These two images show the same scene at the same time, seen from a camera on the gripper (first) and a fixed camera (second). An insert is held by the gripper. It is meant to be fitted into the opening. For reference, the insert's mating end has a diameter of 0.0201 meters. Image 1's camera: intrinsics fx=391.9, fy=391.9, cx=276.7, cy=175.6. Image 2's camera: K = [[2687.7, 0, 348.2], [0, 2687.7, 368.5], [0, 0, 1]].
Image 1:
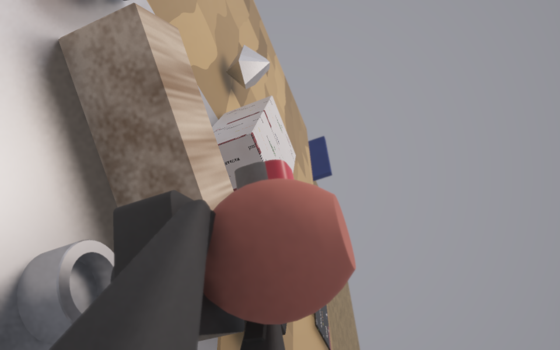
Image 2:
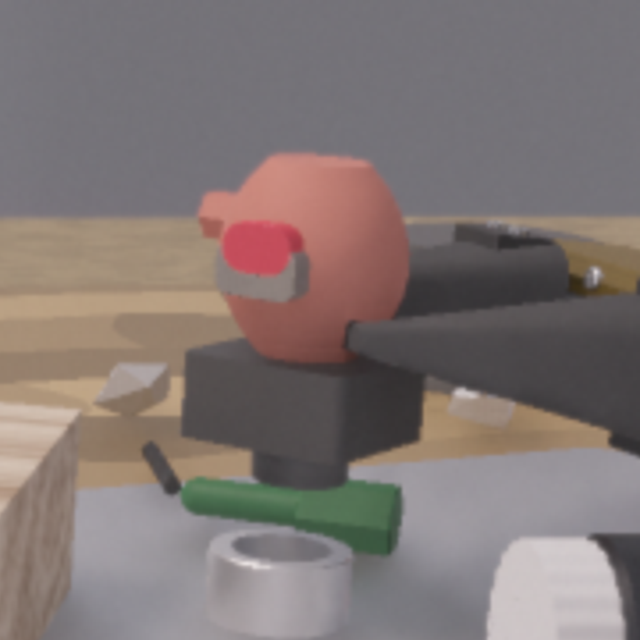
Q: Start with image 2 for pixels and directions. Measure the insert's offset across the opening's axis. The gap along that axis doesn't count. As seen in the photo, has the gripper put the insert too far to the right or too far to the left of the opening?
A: It has put it too far to the right.

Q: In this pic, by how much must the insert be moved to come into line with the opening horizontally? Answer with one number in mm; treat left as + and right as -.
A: +3 mm

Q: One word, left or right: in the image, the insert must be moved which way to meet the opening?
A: left

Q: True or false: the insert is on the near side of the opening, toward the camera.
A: False

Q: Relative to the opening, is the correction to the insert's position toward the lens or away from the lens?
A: Toward the lens
